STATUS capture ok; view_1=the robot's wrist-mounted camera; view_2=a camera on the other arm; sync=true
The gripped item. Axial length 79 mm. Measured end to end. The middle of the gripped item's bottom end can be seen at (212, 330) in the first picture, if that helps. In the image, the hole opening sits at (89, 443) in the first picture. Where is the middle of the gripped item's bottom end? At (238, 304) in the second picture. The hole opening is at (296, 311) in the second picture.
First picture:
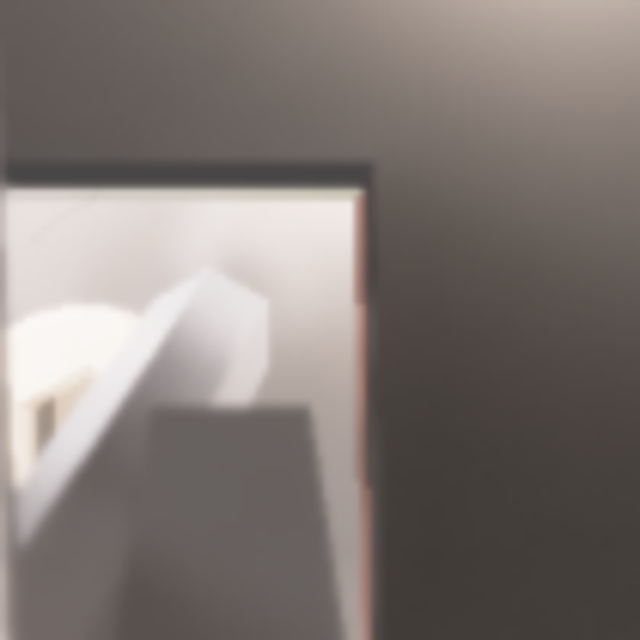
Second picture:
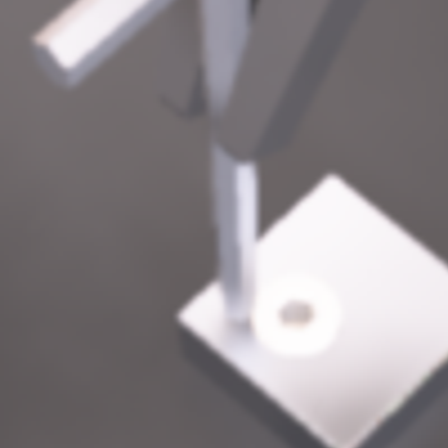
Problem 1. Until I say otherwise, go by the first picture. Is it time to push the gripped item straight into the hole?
No. Move the gripped item 0.006 m left and 0.006 m down in the image. Then slide it straight in.
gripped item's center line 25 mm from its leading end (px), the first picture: (149, 435)
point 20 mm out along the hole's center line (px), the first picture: (25, 537)
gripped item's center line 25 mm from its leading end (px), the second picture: (233, 201)
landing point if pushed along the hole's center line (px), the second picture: (239, 310)
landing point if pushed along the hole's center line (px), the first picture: (216, 324)
